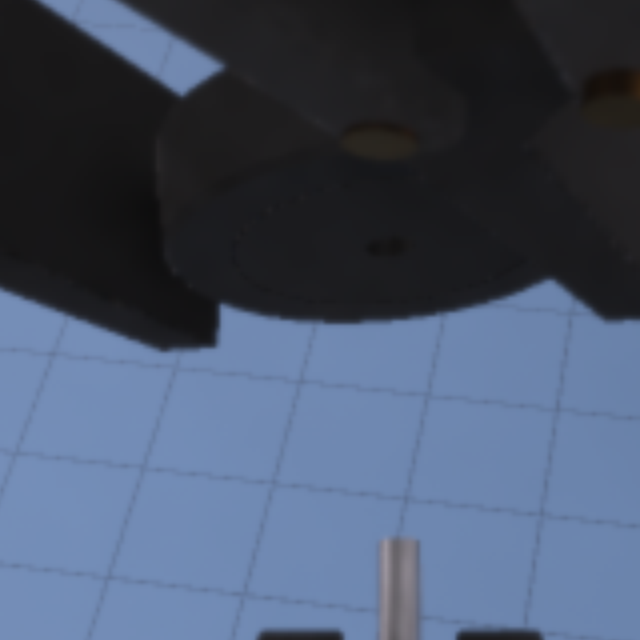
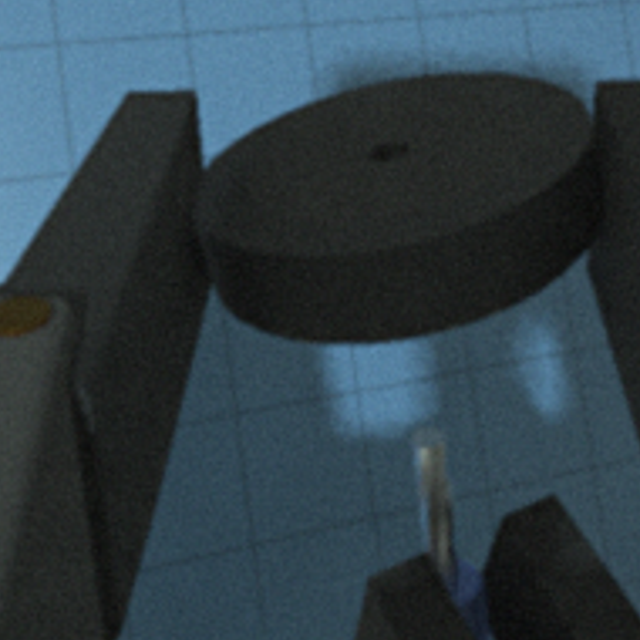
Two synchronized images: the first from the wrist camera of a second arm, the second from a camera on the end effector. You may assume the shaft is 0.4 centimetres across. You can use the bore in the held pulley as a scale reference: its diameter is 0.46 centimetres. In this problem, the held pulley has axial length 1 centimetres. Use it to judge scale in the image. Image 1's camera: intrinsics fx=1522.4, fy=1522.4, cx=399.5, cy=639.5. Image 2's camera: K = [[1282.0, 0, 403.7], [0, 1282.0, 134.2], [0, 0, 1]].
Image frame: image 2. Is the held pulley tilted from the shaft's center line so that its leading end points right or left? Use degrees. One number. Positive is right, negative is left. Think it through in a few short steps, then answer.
Leading end at (408, 237)
10 mm back along its center line: (389, 154)
If it were straight, that would be at (399, 152)
The difference has a component of 10.0 px left
At about 9.58 px/mm, that's 10.0 / 9.58 = 1.0 mm
Its back end leans asin(1.0 / 10) = 6° that way, so its leading end points right
=> 6
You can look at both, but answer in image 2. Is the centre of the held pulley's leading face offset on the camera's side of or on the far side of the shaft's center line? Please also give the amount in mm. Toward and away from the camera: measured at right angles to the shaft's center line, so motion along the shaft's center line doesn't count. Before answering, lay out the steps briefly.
Image 2: leading end at (408, 237), shaft at (428, 437)
Image 1: leading end at (390, 246), shaft at (399, 541)
Let g be the gap along the axis, d the offset away from image 2's camera, and s the offset to the right in image 2
s ≈ 0.1 mm
In image 2 it looks 21.1 mm out along the axis: 0.81 g + 0.59 d = 21.1
In image 1 it looks 27.8 mm out along the axis: 0.99 g - 0.14 d + 0.07 s = 27.8
Solving: g = 27.7 mm, d = -2.3 mm
=> 2.3 mm to the camera's side
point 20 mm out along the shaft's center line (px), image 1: (399, 333)
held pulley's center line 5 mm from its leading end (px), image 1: (385, 196)
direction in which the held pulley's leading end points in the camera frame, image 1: [0.09, 0.99, -0.14]
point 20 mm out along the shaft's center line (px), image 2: (413, 289)
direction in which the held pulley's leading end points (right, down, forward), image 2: [0.20, 0.90, 0.39]
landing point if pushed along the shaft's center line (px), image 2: (430, 449)
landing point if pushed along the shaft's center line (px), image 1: (390, 538)
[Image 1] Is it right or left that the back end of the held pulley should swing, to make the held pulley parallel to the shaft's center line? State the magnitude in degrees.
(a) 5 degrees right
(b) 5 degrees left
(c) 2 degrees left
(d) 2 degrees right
a
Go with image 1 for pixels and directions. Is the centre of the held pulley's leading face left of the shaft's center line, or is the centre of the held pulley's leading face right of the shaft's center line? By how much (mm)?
0.9 mm left
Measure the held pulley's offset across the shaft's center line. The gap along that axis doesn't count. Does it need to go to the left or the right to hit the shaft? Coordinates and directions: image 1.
right
